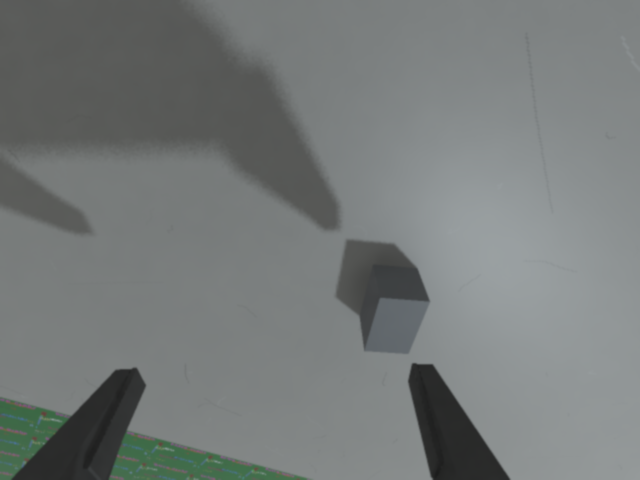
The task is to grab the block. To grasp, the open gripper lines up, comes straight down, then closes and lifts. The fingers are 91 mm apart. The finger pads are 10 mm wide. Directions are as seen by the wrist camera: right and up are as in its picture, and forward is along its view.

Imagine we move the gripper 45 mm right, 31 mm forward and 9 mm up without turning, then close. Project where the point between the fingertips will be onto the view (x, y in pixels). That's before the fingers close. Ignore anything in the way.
(390, 324)

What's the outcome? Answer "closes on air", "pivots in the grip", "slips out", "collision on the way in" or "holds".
holds

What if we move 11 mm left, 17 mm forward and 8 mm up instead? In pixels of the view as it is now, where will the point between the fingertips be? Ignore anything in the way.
(253, 336)

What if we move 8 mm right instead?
(300, 373)

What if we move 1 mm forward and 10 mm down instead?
(276, 402)

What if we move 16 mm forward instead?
(281, 357)

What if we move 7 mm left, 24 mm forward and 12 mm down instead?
(265, 379)

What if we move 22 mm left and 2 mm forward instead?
(212, 372)
